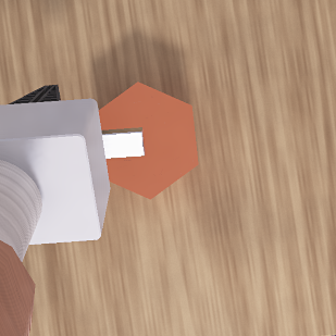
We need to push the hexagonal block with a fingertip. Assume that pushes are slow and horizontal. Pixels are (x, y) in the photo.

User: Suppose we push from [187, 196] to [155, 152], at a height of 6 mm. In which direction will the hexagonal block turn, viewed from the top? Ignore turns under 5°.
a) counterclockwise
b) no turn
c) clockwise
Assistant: b
